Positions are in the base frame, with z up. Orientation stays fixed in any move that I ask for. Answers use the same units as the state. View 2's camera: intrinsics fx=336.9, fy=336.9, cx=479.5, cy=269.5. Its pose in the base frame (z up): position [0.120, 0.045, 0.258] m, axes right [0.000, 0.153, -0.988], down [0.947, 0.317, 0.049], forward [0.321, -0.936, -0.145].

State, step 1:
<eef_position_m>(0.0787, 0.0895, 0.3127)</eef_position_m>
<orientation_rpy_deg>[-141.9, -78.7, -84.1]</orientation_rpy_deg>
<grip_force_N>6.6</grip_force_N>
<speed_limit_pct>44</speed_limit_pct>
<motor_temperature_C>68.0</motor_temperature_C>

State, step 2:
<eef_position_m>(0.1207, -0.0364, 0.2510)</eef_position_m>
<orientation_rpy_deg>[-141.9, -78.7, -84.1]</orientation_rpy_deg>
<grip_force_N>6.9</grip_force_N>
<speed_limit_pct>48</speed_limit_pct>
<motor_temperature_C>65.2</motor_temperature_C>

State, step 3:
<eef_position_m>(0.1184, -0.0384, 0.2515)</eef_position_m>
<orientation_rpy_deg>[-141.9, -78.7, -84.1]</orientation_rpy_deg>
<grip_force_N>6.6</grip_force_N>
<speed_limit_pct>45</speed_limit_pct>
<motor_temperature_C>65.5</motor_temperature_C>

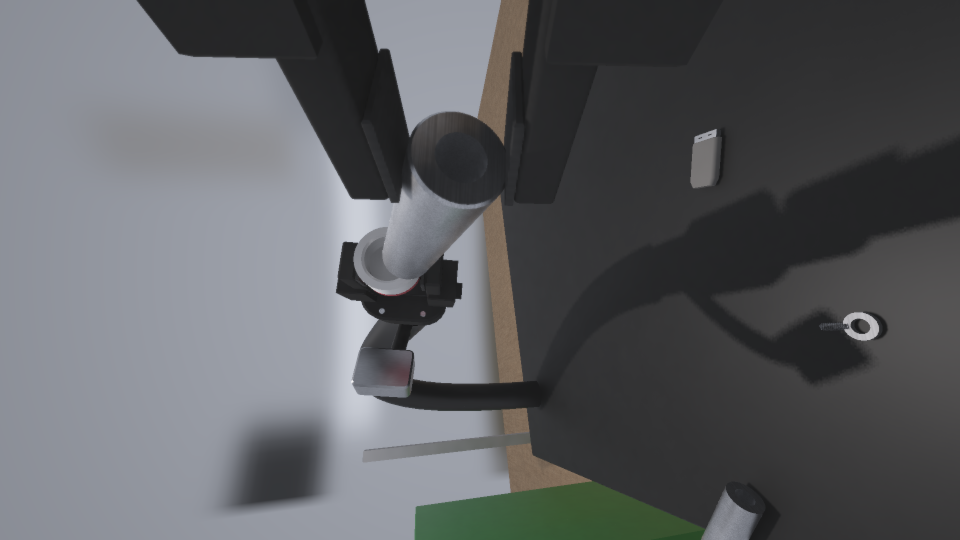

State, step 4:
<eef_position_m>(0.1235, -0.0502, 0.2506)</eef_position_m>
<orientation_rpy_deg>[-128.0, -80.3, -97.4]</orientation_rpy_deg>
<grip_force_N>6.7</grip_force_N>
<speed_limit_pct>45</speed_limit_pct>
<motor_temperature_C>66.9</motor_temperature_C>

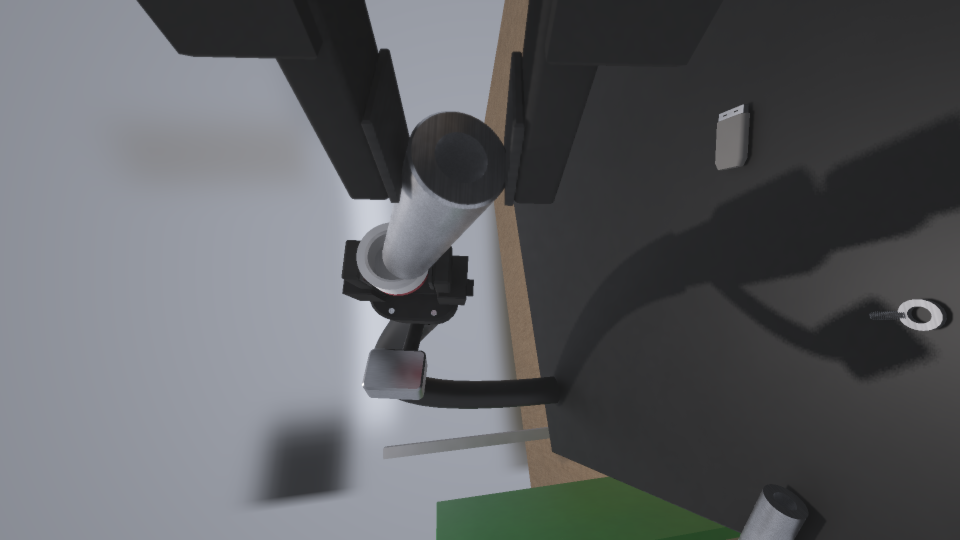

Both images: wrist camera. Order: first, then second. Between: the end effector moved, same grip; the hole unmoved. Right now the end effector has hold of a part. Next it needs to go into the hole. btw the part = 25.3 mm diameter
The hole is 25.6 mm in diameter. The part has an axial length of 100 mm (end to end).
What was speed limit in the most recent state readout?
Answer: 45%

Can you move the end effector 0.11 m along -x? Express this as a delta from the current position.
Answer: (-0.1100, 0.0000, 0.0000)

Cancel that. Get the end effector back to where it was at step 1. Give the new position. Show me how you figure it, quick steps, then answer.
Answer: Now at (0.1235, -0.0502, 0.2506)
Move by (-0.0448, 0.1397, 0.0621)
x: 0.1235 - 0.0448 = 0.0787
y: -0.0502 + 0.1397 = 0.0895
z: 0.2506 + 0.0621 = 0.3127
=> (0.0787, 0.0895, 0.3127)
